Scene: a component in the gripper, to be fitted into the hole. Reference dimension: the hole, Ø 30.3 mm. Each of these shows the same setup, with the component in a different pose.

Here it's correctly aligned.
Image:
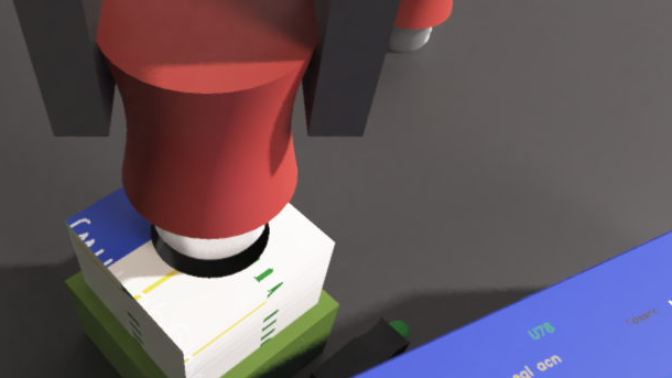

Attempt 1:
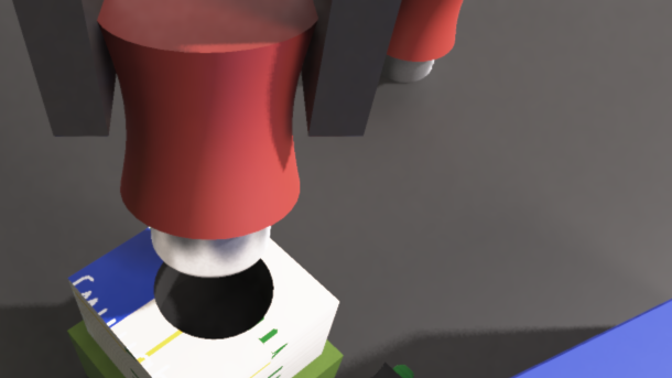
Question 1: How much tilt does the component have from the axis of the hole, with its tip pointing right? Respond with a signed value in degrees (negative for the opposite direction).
0
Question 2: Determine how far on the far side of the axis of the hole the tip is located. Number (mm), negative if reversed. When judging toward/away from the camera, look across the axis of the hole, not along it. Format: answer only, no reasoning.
5
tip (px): (210, 239)
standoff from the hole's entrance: 12 mm

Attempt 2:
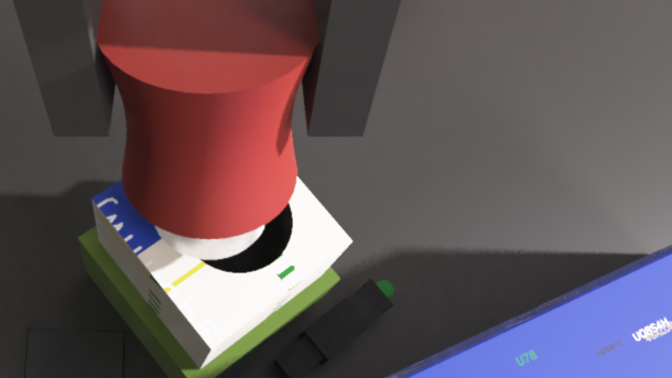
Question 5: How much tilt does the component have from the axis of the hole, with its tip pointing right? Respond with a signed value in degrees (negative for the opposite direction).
11
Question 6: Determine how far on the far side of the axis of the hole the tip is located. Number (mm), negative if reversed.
-5
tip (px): (209, 216)
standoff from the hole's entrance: 7 mm

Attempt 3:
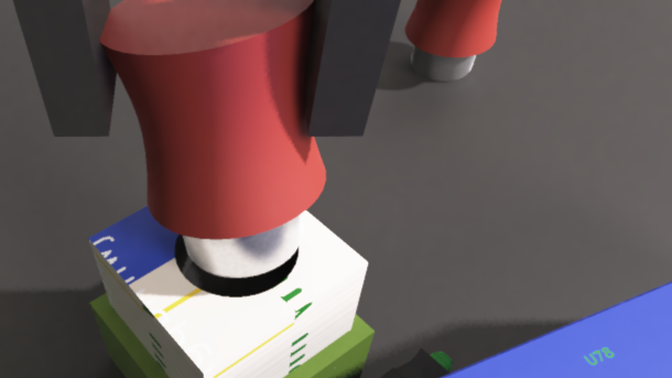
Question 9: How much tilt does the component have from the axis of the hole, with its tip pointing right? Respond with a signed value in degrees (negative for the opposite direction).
7
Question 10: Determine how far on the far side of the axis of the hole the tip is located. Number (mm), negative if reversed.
-1
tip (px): (244, 240)
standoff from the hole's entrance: 4 mm

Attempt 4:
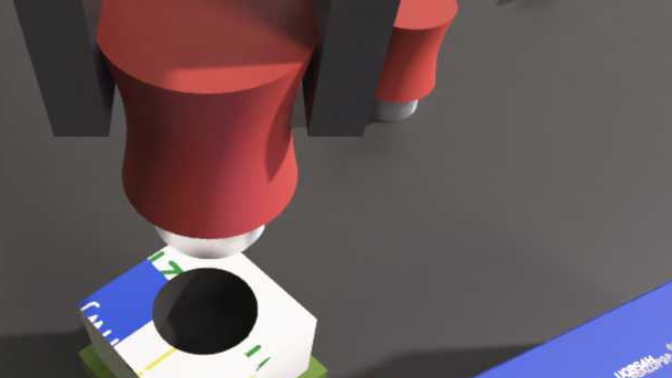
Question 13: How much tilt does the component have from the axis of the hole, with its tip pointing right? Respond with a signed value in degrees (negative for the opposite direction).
-2
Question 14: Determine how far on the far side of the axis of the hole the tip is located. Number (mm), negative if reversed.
6
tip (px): (209, 216)
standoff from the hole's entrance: 31 mm

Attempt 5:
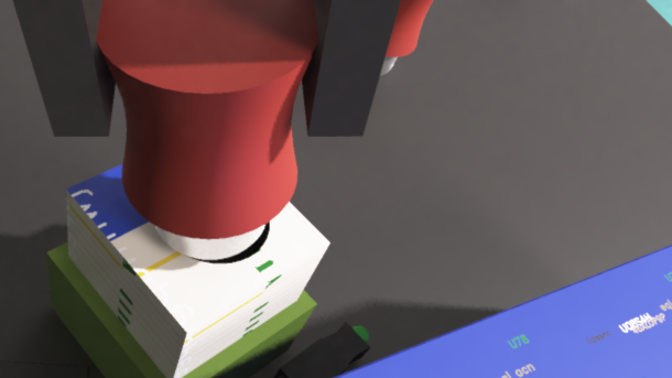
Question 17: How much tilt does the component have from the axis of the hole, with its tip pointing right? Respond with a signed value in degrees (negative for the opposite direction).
10
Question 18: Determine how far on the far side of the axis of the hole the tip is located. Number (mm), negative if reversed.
-4
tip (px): (209, 216)
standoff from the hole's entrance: 4 mm

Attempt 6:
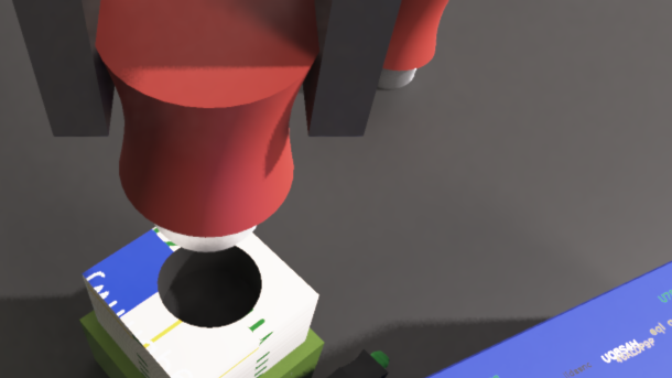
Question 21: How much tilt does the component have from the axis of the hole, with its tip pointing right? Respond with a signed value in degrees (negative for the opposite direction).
-1
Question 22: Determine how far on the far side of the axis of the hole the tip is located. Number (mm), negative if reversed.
3
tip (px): (205, 206)
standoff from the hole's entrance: 29 mm

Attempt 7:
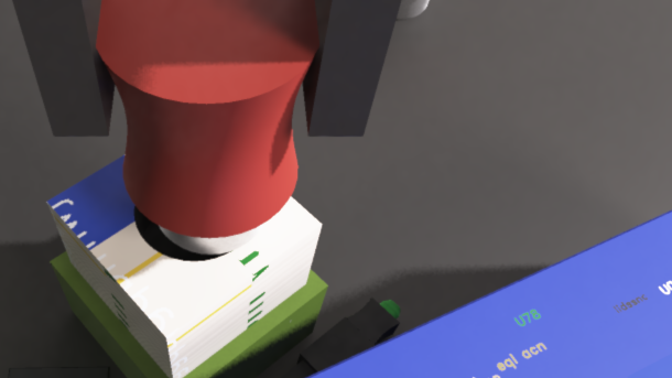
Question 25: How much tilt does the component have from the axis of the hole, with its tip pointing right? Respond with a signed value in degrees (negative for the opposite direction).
0
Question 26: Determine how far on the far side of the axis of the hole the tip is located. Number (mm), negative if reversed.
0
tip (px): (211, 209)
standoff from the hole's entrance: 0 mm
